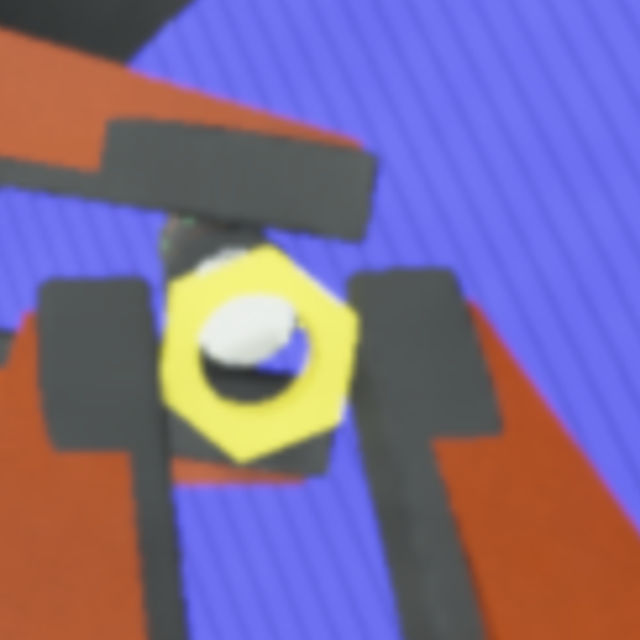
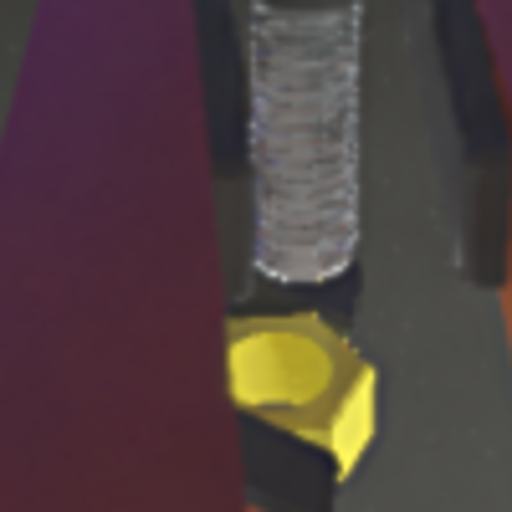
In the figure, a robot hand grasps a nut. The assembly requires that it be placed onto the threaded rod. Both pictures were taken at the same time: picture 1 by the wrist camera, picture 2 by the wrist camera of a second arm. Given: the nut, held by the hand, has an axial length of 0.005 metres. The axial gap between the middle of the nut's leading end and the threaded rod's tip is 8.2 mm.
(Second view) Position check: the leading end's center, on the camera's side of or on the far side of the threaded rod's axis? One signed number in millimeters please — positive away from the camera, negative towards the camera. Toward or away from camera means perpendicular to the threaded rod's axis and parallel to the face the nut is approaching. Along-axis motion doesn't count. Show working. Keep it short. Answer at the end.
Leading end at (276, 369), threaded rod at (302, 250)
Gap along the axis ≈ 8.2 mm
Pushed straight on, it lands at (277, 248)
Its miss has a component of 1.9 px away from the camera
Scale that way ≈ 10.63 px/mm
Offset = 1.9 / 10.63 = 0.2 mm
So: 0.2
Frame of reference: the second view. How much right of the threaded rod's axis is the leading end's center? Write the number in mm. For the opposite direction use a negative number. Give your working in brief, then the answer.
Leading end at (276, 369), threaded rod at (302, 250)
Gap along the axis ≈ 8.2 mm
Pushed straight on, it lands at (277, 248)
Its miss has a component of 25.3 px left
Scale that way ≈ 17.89 px/mm
Offset = 25.3 / 17.89 = 1.4 mm
So: -1.4
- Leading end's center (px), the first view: (249, 348)
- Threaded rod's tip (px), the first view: (243, 313)
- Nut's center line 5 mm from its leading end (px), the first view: (258, 355)
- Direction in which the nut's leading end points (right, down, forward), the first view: [-0.13, 0.00, 0.99]
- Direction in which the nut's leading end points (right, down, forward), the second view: [0.02, -0.91, -0.41]
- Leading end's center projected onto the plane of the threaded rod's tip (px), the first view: (244, 337)
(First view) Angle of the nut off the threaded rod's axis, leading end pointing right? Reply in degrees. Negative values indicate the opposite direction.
-3
